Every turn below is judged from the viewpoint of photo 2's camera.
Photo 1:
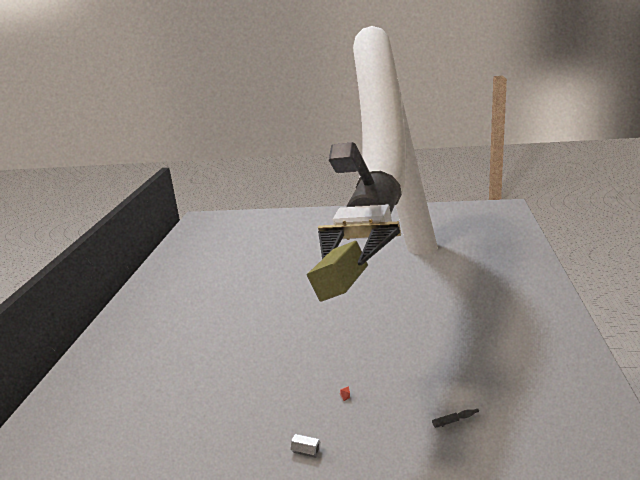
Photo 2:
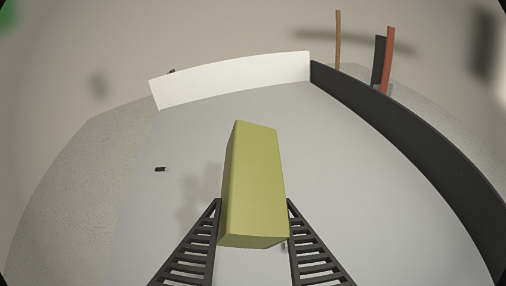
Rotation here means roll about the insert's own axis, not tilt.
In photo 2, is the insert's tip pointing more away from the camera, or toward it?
away

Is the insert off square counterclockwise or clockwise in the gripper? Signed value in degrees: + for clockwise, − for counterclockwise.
+19

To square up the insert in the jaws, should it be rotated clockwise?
no
